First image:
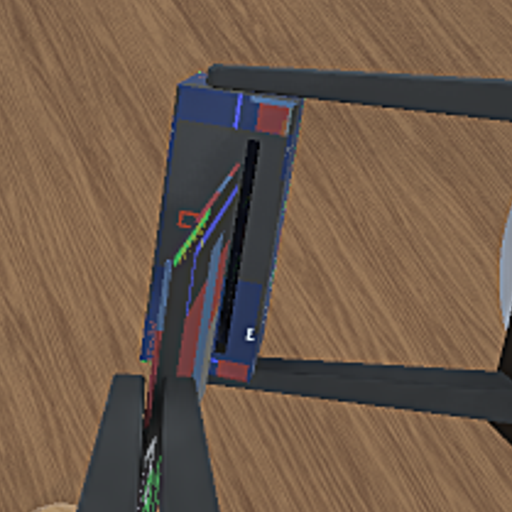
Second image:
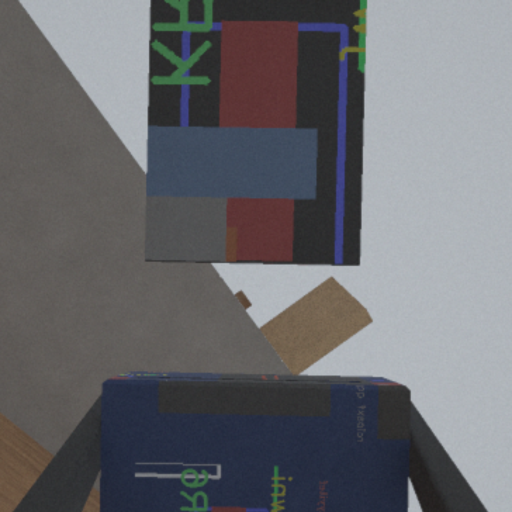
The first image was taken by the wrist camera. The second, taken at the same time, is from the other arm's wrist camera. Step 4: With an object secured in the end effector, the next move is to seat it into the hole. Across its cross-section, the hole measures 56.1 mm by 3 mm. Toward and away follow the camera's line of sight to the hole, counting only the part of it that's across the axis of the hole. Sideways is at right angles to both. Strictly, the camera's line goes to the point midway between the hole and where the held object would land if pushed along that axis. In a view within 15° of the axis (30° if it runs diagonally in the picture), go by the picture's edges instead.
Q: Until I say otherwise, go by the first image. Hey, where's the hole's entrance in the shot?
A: (236, 250)
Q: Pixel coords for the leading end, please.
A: (220, 280)
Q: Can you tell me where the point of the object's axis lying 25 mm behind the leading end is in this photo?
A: (204, 312)
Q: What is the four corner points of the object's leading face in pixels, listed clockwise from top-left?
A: (236, 168), (240, 169), (206, 384), (202, 384)
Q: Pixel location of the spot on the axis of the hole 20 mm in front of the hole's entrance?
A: (226, 270)
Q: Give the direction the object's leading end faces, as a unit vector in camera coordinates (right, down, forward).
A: [0.21, -0.27, 0.94]
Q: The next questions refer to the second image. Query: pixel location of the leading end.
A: (252, 263)
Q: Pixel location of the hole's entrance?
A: (248, 379)
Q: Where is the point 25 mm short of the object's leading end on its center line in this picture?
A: (254, 163)
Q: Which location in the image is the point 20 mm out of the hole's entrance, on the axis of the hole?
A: (250, 300)
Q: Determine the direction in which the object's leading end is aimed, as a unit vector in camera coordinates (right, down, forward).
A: [-0.02, 1.00, 0.01]
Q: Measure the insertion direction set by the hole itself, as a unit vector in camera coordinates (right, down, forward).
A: [-0.02, 1.00, 0.01]
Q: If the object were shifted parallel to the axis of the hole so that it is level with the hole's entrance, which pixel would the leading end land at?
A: (249, 379)
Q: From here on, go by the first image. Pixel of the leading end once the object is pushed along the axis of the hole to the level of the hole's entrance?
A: (236, 249)
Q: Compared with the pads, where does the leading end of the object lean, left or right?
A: right
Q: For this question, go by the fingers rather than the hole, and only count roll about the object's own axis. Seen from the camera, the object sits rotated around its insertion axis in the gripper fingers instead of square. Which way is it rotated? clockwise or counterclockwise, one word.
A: clockwise
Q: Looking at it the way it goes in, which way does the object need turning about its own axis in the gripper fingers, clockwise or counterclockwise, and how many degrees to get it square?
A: 5.4° counterclockwise
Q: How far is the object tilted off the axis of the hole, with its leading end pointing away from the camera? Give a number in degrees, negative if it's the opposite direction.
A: 0.2
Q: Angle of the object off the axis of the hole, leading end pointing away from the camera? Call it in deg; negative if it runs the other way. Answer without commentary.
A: 0.2
